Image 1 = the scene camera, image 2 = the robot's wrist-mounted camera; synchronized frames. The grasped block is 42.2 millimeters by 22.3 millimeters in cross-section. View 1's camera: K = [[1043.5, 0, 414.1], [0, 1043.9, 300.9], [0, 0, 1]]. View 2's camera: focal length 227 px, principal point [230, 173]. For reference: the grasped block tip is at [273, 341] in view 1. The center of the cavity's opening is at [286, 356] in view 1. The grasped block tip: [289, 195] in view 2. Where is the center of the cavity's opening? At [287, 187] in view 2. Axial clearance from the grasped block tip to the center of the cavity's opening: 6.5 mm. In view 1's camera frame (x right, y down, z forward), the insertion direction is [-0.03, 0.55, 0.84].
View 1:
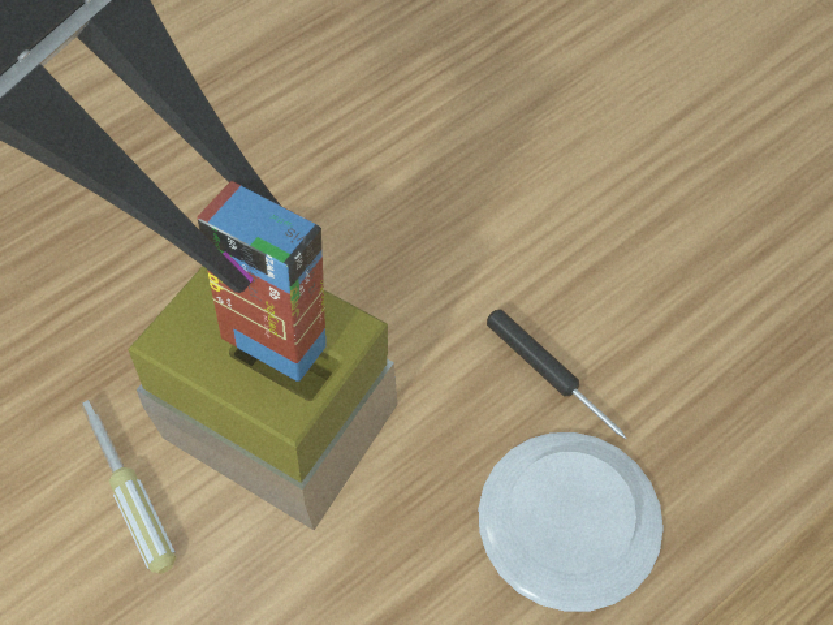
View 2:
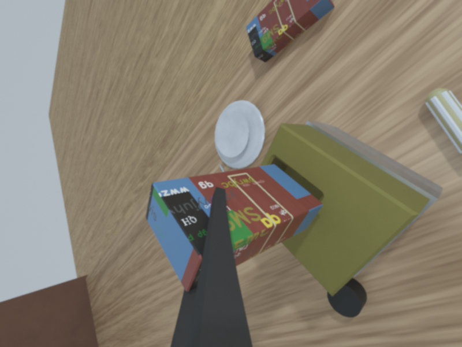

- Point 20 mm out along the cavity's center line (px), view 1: [282, 332]
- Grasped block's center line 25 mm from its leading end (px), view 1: [269, 311]
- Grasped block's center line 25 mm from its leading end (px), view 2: [264, 203]
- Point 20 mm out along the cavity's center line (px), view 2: [269, 192]
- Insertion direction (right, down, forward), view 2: [0.73, -0.12, 0.67]
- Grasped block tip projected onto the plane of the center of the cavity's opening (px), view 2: [294, 193]
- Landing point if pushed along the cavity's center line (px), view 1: [274, 349]
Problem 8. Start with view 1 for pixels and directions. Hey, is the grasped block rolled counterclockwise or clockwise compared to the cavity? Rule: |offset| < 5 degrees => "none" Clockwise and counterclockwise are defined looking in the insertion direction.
none
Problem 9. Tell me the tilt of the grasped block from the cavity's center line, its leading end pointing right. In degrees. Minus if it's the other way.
-1
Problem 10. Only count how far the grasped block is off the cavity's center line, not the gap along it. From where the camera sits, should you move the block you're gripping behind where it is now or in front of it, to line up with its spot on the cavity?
In front
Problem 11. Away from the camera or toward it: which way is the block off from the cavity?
away
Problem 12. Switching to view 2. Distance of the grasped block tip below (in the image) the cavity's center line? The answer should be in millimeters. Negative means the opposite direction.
5.2
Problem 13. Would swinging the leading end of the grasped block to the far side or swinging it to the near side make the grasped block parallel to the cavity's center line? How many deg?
1 degree to the far side
